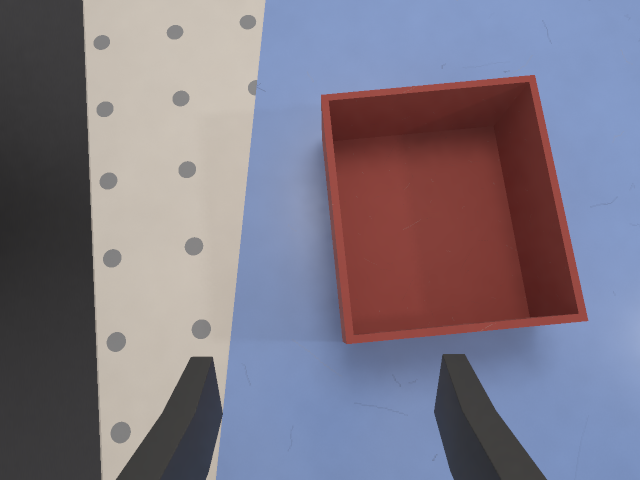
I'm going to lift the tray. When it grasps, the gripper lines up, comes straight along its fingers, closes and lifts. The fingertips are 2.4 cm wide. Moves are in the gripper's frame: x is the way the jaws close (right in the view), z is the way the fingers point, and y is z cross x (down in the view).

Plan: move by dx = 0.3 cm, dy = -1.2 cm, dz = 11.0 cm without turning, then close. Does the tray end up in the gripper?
No

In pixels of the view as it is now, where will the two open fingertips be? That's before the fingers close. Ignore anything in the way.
[266, 202] and [395, 200]
